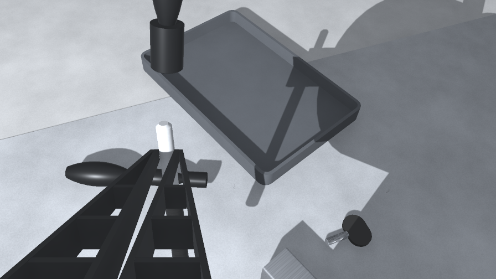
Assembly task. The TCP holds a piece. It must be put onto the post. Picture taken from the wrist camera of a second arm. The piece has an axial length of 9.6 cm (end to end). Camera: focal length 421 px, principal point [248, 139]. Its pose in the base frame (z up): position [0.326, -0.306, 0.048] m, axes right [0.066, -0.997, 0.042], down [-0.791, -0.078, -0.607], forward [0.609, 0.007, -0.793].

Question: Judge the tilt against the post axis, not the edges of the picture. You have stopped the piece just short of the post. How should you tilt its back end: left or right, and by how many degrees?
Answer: Left, 6°
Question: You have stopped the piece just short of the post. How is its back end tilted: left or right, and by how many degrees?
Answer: Right, 6°
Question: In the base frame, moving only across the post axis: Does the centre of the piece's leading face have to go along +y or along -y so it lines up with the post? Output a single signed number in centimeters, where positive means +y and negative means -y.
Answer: 0.37
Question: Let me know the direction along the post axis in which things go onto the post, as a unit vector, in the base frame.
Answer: [-0.32, -0.06, -0.94]
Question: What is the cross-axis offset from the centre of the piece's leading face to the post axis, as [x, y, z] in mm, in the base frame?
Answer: [0.0, 3.7, -0.2]
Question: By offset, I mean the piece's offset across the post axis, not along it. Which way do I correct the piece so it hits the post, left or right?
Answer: left
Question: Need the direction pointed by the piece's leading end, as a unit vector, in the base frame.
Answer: [-0.34, 0.05, -0.94]
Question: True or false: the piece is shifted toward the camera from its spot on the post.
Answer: True
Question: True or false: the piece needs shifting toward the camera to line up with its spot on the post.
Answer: False
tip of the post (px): [163, 123]
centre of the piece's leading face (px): [167, 67]
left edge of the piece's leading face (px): [150, 67]
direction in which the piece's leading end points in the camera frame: [-0.11, 0.84, 0.54]
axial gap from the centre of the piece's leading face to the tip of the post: 2.23 cm
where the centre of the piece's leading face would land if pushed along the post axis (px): [173, 123]
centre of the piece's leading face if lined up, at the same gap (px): [156, 67]
